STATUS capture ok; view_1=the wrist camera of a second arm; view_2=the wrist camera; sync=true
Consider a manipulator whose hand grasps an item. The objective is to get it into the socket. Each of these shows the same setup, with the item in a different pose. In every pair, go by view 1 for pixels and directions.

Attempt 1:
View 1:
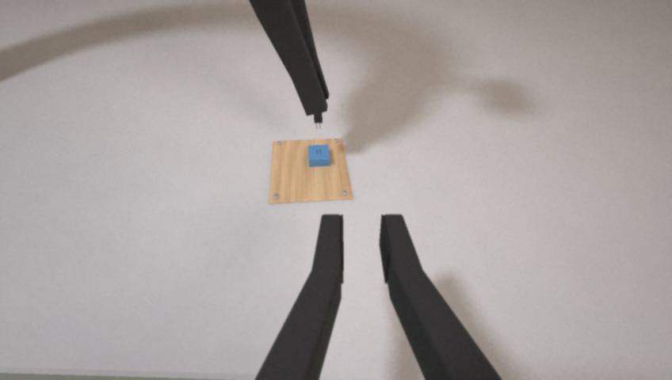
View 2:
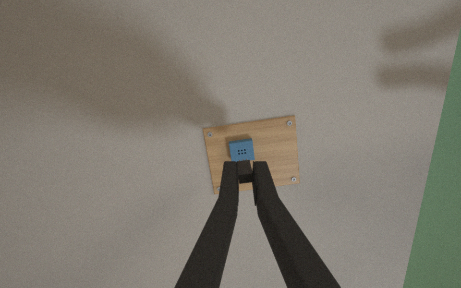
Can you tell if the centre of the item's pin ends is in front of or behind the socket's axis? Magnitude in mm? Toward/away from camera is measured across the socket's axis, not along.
0.1 mm behind

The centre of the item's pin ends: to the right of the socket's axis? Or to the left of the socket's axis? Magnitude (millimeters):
0.0 mm

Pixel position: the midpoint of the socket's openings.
(318, 151)

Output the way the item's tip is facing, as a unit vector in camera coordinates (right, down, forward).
[-0.02, 0.74, 0.68]

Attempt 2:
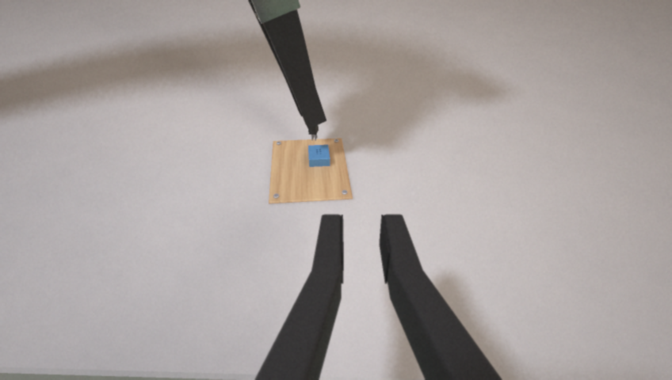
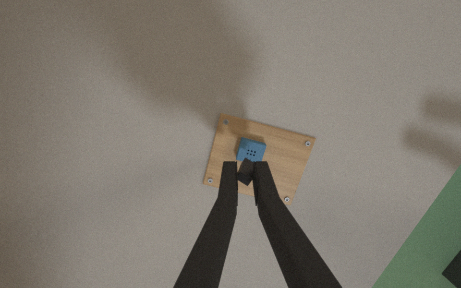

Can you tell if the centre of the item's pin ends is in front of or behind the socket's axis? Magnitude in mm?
1.6 mm behind

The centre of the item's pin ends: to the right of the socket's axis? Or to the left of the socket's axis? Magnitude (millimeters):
3.1 mm left

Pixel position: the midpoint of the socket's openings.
(318, 151)

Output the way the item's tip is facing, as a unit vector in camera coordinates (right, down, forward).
[0.06, 0.83, 0.55]

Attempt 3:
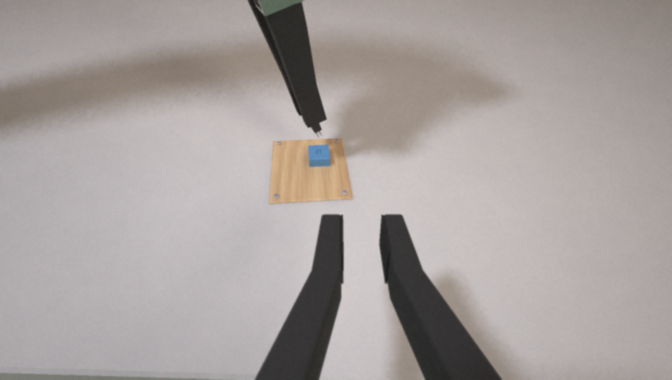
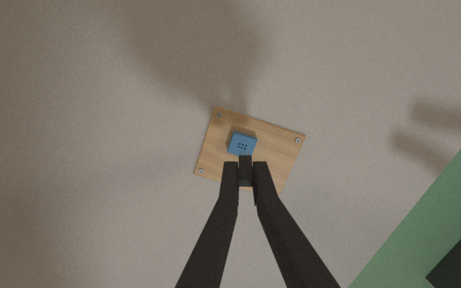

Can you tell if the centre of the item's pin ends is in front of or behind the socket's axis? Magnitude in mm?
1.1 mm in front

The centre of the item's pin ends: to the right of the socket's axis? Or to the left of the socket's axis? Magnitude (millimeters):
0.4 mm right

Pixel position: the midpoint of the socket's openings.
(318, 151)

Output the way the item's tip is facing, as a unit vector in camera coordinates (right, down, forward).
[0.28, 0.65, 0.71]

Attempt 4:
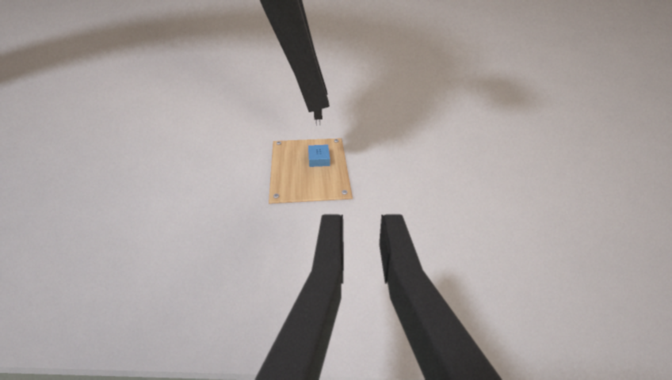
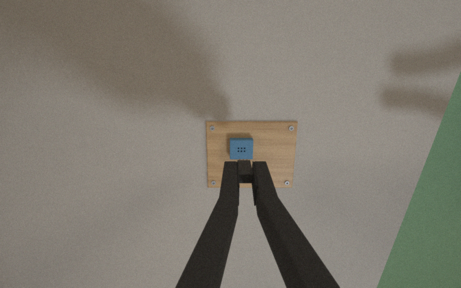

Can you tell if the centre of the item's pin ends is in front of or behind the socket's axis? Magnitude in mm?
0.0 mm

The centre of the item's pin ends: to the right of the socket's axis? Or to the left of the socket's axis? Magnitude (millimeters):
0.0 mm

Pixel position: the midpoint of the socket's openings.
(318, 151)

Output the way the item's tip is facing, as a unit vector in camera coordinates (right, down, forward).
[-0.02, 0.73, 0.68]

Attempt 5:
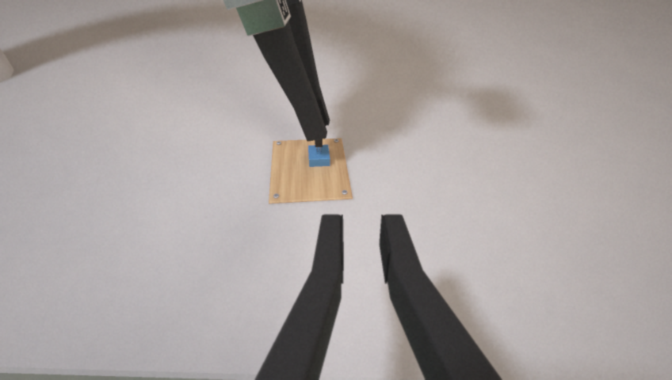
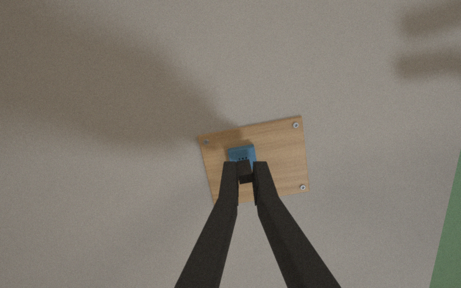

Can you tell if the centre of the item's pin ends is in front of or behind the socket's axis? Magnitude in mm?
0.0 mm

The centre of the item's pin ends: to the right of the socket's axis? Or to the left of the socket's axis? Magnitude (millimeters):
0.0 mm

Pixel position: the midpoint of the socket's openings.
(318, 151)

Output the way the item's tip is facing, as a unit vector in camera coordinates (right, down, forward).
[-0.02, 0.73, 0.68]

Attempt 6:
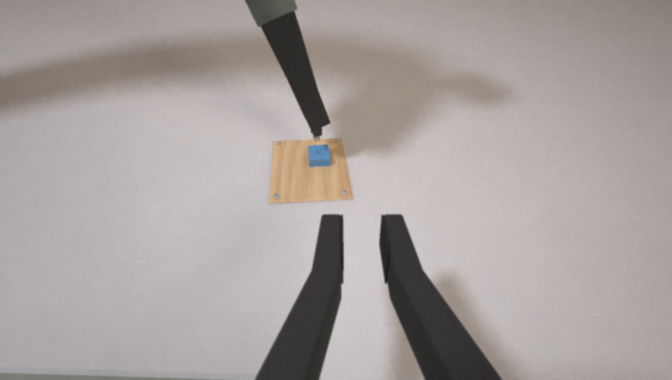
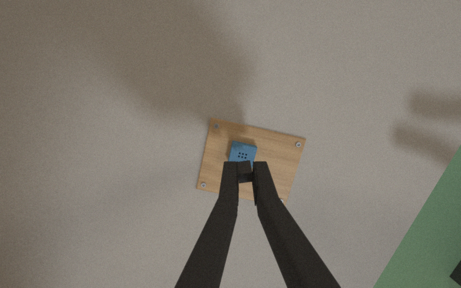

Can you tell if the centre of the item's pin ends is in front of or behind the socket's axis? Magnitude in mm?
0.8 mm in front

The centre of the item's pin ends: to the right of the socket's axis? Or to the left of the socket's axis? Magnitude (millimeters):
1.5 mm left

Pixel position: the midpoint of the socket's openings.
(318, 151)

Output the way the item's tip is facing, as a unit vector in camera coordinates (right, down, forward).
[-0.02, 0.76, 0.65]
